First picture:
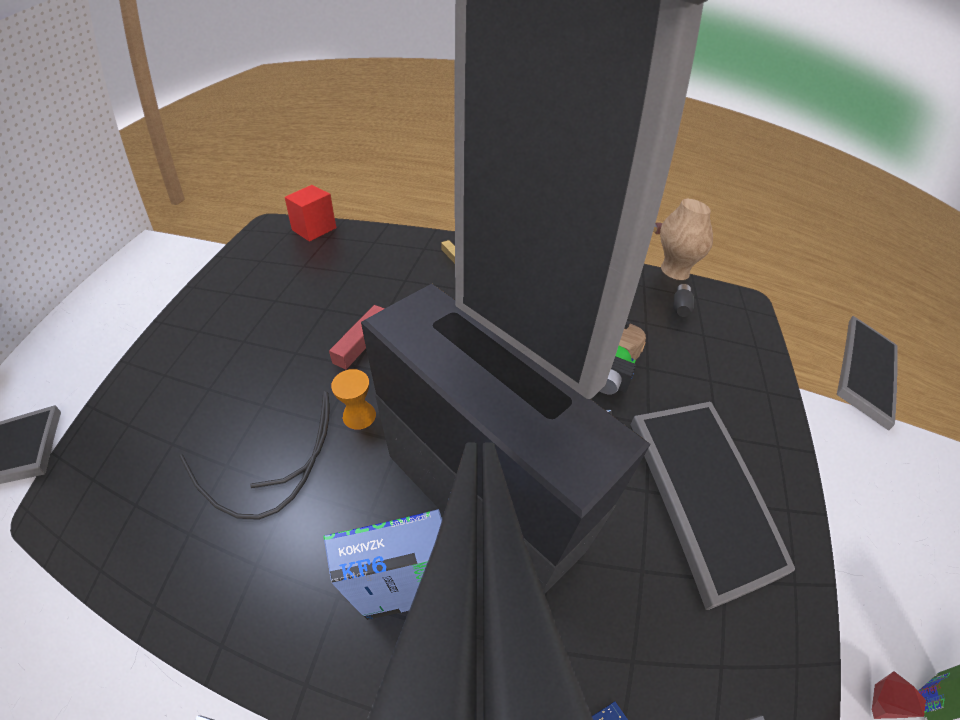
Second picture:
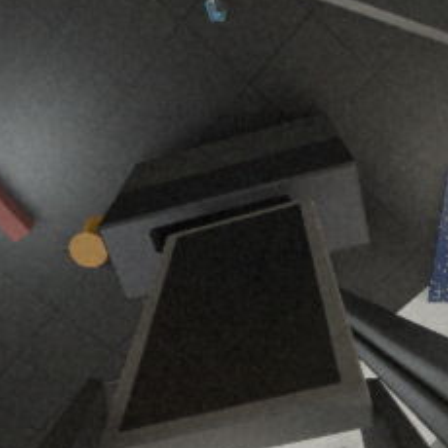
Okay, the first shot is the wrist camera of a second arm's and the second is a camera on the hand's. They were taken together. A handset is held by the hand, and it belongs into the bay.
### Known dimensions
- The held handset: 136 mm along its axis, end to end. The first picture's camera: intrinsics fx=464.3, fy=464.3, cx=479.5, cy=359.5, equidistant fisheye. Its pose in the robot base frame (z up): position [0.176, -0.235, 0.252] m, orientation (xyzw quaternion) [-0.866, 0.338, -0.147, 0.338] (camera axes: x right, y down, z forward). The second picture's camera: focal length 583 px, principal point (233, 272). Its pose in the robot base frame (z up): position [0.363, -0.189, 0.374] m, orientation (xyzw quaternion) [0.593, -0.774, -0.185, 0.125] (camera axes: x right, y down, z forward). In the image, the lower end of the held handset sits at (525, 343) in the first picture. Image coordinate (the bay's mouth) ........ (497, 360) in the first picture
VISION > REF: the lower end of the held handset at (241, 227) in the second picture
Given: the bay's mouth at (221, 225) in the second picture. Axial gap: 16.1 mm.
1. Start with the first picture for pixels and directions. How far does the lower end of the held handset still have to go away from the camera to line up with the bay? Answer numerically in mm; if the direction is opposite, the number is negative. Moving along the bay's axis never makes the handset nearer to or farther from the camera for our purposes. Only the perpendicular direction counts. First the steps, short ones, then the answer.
The first picture: tip at (525, 343), bay at (497, 360)
The second picture: tip at (241, 227), bay at (221, 225)
Let g be the gap along the axis, d the offset away from the first picture's camera, and s the offset to the right in the first picture
s ≈ 9.9 mm
In the first picture it looks 7.2 mm out along the axis: 0.69 g + 0.73 d - 0.03 s = 7.2
In the second picture it looks 8.9 mm across the axis (right is positive): -0.89 d + 0.46 s = 8.9
Solving: g = 16.0 mm, d = -4.9 mm
So: 4.9
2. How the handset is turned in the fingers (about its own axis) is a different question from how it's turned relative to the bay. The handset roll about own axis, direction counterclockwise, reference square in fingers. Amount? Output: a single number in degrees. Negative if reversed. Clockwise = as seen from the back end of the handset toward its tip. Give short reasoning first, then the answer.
Across its tip, its midline runs from (465, 301) to (595, 391)
Square in the fingers, that would run from (484, 293) to (576, 404)
So it's rolled about 17° counterclockwise
So: 17
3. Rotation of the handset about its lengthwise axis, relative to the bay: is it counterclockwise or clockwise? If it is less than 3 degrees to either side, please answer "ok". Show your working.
Across its tip, its midline runs from (465, 301) to (595, 391)
Matched to the bay, that would run from (466, 301) to (594, 393)
So it's rolled about 1° counterclockwise
So: ok
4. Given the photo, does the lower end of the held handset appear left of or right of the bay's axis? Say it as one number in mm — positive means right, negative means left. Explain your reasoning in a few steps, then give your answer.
Tip at (525, 343), bay at (497, 360)
Gap along the axis ≈ 16.1 mm
Pushed straight in, it lands at (521, 372)
Its miss has a component of 25.0 px right
Scale that way ≈ 2.53 px/mm
Offset = 25.0 / 2.53 = 9.9 mm
So: 9.9
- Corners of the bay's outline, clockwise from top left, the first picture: (429, 324), (454, 310), (575, 401), (551, 422)
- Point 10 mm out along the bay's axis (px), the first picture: (499, 342)
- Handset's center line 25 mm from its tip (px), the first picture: (532, 289)
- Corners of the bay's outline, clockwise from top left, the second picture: (147, 229), (289, 193), (296, 220), (156, 255)
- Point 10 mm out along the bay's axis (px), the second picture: (220, 232)
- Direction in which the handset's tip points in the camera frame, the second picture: [0.03, -0.43, 0.90]
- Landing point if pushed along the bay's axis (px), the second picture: (241, 214)
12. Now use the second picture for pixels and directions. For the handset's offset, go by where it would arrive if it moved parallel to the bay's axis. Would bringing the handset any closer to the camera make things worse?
Yes
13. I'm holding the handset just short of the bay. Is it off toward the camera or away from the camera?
It's off toward the camera.
